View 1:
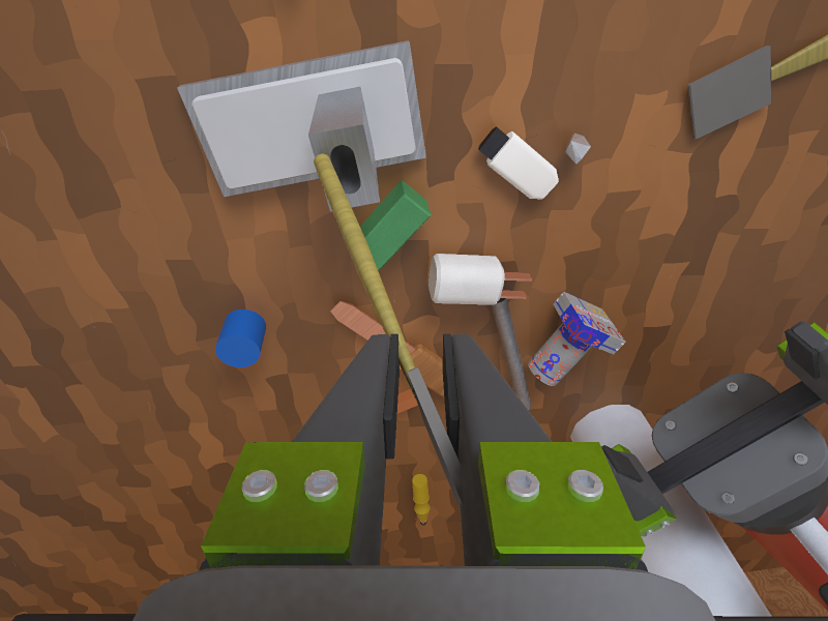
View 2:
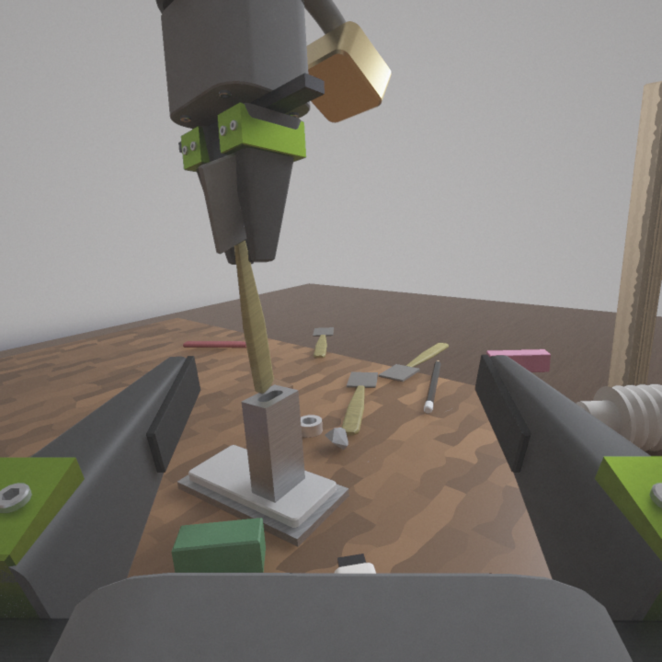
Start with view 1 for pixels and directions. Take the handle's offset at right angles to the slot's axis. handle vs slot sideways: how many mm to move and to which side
8.2 mm, right
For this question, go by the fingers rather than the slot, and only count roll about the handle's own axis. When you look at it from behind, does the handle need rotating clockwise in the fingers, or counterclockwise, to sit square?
clockwise
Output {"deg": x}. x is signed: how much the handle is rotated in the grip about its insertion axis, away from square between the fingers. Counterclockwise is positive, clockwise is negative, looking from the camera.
{"deg": 8}
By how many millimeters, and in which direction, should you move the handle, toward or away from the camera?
1.0 mm away from the camera
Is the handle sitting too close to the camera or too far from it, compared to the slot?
Too close
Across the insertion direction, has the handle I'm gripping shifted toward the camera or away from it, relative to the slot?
It has shifted toward the camera.
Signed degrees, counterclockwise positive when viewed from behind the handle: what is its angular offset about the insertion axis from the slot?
+3
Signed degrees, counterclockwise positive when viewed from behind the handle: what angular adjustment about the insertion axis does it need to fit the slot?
-3
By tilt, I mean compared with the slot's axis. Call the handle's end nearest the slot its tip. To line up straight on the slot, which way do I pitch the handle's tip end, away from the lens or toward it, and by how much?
Away from the lens, 12°
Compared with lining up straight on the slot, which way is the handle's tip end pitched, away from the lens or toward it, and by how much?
Toward the lens, 12°
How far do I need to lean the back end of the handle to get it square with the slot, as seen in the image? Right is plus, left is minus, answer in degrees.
-17°
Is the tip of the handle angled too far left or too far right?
Too far left
